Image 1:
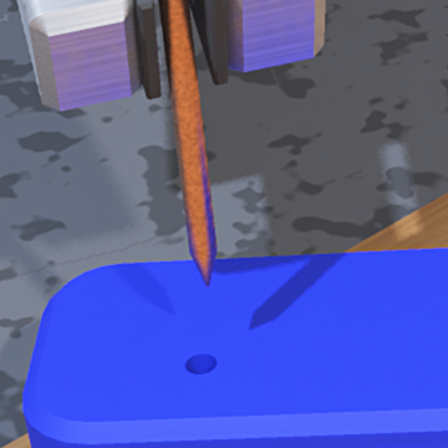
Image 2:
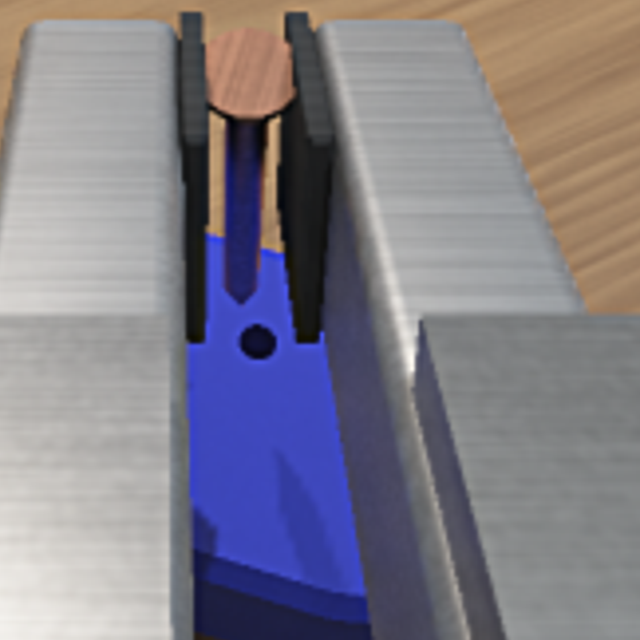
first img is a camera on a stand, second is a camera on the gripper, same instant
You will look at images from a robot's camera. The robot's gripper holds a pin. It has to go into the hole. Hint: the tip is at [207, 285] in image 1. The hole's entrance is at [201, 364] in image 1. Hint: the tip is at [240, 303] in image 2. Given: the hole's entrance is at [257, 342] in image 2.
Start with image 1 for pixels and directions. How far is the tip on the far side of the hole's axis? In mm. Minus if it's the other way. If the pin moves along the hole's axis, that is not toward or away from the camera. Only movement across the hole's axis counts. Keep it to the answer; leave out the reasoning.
1.3

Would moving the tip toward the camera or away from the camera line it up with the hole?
toward

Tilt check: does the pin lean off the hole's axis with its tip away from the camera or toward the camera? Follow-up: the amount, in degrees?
4.7° toward

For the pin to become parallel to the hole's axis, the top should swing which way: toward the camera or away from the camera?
toward

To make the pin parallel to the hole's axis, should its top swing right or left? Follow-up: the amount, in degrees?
1.3° left

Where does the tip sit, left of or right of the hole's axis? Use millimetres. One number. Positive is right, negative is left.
2.2

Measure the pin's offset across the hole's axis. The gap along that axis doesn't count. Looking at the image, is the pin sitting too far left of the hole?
No
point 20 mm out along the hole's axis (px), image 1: [181, 234]
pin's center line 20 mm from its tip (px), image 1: [190, 141]
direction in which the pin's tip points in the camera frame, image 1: [0.09, 0.87, 0.49]
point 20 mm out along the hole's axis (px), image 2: [269, 249]
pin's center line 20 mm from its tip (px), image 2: [243, 214]
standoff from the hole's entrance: 10.9 mm
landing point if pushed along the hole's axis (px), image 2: [235, 351]
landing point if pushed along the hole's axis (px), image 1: [217, 355]

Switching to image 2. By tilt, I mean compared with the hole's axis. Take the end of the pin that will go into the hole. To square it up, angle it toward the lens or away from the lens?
Toward the lens

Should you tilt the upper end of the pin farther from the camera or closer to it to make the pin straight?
farther

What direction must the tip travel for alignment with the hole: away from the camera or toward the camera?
away

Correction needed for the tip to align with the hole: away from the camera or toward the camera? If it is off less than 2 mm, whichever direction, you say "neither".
neither
